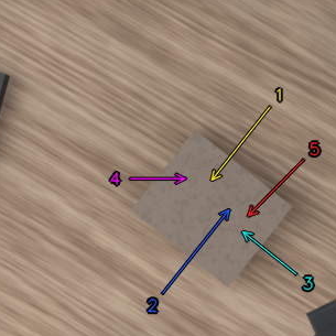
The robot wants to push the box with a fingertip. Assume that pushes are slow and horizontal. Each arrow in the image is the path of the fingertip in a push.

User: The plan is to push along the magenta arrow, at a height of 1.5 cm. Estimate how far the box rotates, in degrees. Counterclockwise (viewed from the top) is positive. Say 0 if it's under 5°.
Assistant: -16

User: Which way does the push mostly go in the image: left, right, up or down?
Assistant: right

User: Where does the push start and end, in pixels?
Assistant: From [130, 178] to [184, 178]
